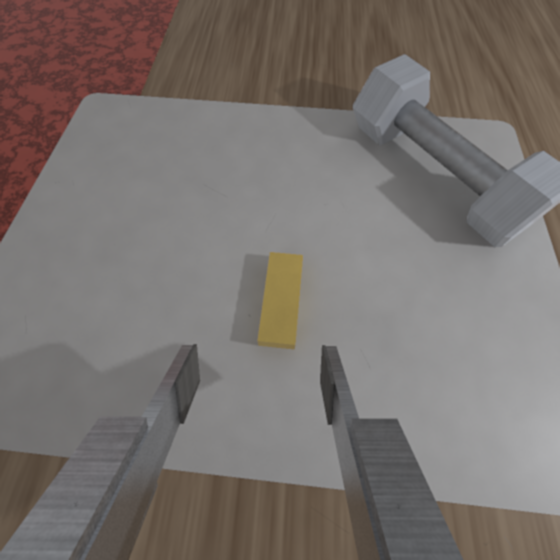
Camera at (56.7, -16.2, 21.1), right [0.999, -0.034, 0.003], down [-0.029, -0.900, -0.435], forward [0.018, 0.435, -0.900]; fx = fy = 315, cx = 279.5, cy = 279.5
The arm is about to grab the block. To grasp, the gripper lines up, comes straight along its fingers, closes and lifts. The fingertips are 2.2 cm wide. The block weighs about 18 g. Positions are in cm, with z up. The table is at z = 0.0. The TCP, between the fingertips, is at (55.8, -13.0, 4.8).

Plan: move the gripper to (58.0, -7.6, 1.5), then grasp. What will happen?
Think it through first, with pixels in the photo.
Open fingertips: (248, 291) and (340, 292)
Their height above the table: 1.5 cm
Way in: clear.
The fingers overlap it by 0.8 cm from their tips.
Width at the pads: 2.4 cm
Once gripped, the pads press on it head-on.
Weight: about 18 g
Center of mass: (281, 298)
The pads can hold that.
Answer: It's held firmly, and lifts cleanly.

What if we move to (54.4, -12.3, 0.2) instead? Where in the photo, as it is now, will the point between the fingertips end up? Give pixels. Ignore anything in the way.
(241, 366)

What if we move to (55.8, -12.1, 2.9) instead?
(261, 354)

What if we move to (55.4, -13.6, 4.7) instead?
(252, 376)

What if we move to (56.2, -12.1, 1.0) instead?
(268, 360)
